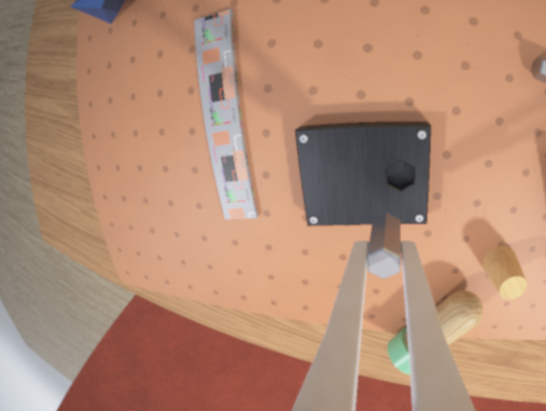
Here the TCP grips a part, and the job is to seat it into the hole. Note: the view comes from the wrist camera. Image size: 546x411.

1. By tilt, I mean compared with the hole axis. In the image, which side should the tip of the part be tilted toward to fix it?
Left
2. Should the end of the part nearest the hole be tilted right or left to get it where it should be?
left
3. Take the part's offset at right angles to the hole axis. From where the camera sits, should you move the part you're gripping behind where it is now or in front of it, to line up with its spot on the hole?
In front
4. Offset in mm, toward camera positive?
-15.3 mm
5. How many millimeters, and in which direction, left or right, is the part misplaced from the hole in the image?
9.8 mm, left
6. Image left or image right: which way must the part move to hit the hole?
Image right
